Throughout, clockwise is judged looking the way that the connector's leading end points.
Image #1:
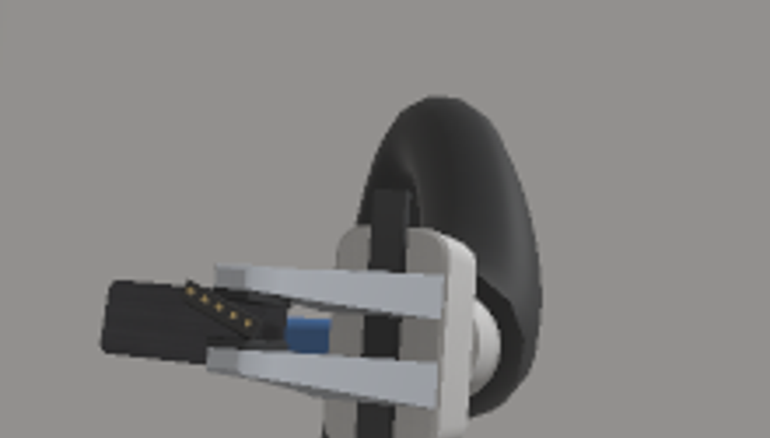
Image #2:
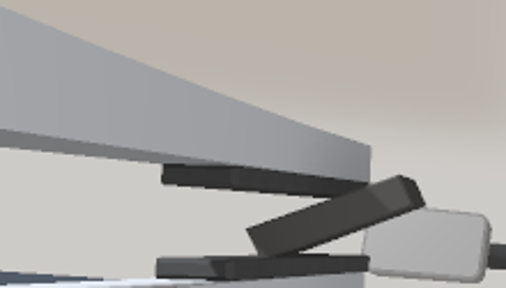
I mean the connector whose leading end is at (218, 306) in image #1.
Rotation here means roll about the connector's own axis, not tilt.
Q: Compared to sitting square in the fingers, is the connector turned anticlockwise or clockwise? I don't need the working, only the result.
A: anticlockwise
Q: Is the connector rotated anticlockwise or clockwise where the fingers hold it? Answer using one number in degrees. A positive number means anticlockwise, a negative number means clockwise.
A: +25
